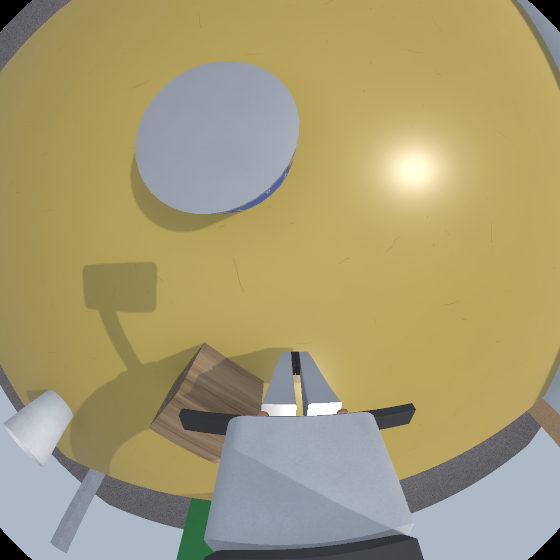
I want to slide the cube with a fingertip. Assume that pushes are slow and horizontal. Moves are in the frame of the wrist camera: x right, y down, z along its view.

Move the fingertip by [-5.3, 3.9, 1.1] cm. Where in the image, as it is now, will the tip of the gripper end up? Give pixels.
[224, 395]

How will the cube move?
It slides, and turns clockwise by about 20° (seen from above).
